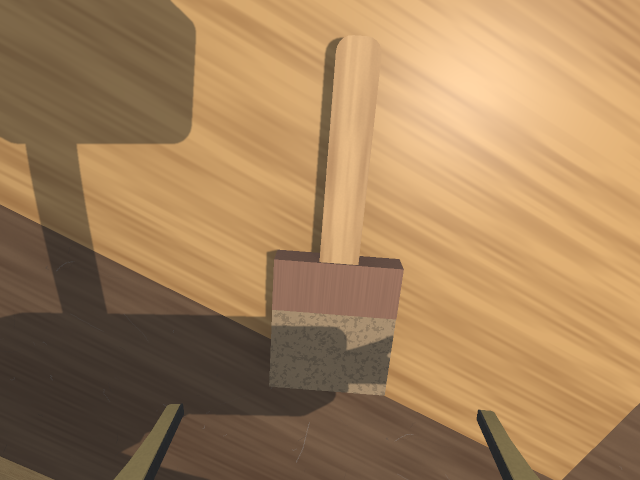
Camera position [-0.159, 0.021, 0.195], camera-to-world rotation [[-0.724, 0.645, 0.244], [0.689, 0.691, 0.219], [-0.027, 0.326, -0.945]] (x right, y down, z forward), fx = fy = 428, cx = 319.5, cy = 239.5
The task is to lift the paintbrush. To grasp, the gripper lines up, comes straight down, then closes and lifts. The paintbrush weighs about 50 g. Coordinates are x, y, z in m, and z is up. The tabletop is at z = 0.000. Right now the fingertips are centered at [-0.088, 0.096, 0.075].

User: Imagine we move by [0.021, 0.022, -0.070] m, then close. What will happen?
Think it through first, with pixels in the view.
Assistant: Open fingertips: [233, 363] and [426, 366]
Their height above the table: 0.004 m
Way in: clear.
The fingers overlap it by 0.008 m from their tips.
Width at the pads: 0.059 m
Once gripped, the pads press on it head-on.
Weight: about 50 g
Center of mass: [337, 273], 0.053 m horizontally from the middle of where it's gripped
The pads can hold that.
Answer: It's held firmly, and lifts cleanly.

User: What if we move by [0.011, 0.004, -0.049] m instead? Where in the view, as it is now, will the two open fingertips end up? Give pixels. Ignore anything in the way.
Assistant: [210, 351] and [428, 355]

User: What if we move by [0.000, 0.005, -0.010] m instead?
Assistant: [202, 397] and [476, 403]

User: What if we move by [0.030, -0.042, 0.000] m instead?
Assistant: [35, 382] and [329, 387]
